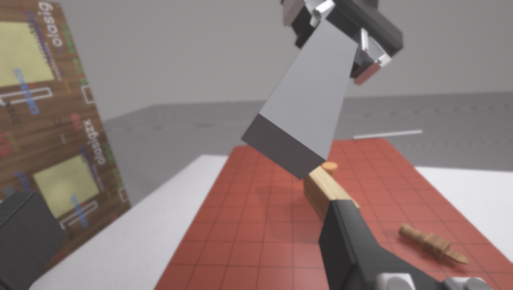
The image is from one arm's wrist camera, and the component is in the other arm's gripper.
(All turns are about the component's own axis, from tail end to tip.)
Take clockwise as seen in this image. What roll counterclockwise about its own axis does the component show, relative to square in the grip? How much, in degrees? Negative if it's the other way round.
4
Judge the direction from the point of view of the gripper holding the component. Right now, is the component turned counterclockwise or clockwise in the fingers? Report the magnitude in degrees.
4° clockwise
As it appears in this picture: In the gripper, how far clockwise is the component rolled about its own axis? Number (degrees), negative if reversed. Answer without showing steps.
-4
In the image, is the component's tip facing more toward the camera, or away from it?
toward
